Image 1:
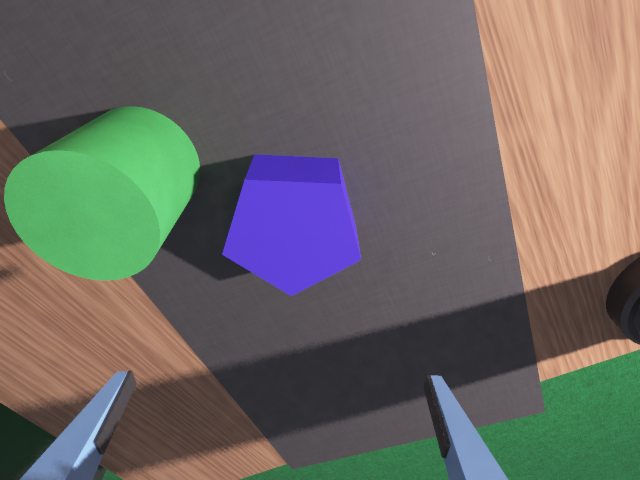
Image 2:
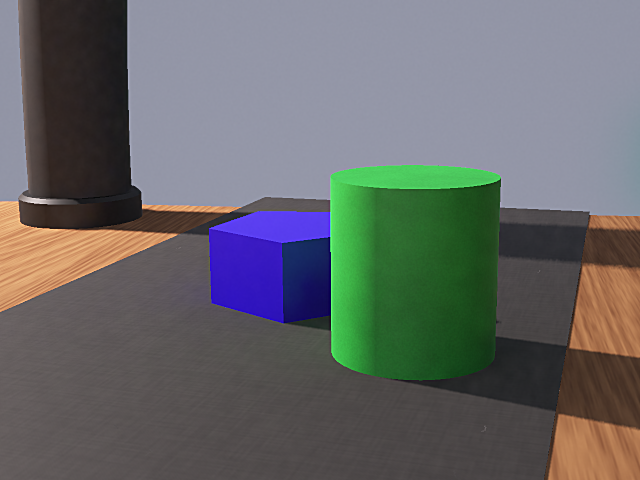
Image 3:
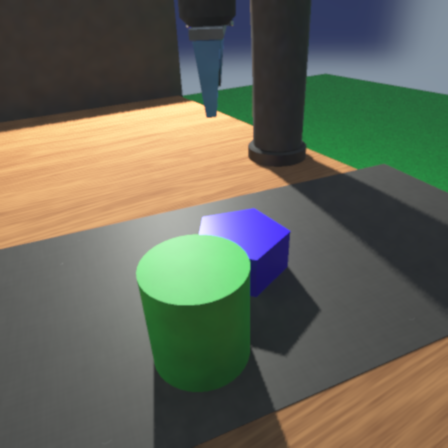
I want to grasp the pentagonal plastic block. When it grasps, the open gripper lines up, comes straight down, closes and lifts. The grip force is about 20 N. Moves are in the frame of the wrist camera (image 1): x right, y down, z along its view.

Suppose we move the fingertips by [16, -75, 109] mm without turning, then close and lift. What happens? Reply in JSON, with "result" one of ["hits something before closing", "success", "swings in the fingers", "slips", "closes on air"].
{"result": "hits something before closing"}
